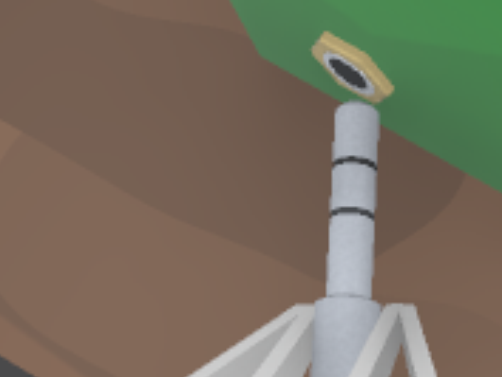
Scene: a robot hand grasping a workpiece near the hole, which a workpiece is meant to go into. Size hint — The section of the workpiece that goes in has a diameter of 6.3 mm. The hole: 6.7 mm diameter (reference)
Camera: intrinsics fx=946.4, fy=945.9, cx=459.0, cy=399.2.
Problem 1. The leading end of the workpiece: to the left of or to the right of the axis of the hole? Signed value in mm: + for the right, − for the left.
+3.7
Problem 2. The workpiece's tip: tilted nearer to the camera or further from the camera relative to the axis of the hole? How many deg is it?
further, 14°
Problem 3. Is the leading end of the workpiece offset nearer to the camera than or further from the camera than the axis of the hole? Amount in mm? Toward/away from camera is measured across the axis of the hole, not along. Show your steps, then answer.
Tip at (357, 107), hole at (348, 74)
Gap along the axis ≈ 2.8 mm
Pushed straight in, it lands at (367, 92)
Its miss has a component of 3.1 px further from the camera
Scale that way ≈ 2.2 px/mm
Offset = 3.1 / 2.2 = 1.4 mm
Answer: further, 1.4 mm
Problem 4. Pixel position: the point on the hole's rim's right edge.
(367, 88)
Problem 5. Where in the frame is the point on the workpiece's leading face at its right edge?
(371, 111)
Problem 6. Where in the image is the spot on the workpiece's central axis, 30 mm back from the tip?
(348, 306)
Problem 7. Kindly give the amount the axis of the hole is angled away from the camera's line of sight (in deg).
72°
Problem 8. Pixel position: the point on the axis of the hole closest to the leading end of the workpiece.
(338, 89)
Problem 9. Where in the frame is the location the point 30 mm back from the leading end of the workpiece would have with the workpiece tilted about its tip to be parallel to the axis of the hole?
(241, 275)
